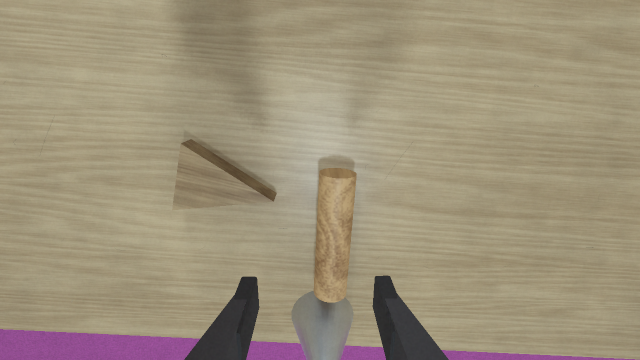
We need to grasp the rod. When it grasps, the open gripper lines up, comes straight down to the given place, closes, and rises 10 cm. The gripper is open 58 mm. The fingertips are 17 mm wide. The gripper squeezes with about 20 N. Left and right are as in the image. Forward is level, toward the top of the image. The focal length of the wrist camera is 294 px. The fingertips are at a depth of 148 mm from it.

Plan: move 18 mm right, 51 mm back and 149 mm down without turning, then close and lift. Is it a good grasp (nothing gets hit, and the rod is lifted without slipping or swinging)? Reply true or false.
true

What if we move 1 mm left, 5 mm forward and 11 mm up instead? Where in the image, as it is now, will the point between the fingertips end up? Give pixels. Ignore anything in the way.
[314, 299]

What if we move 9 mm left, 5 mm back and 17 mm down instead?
[299, 280]
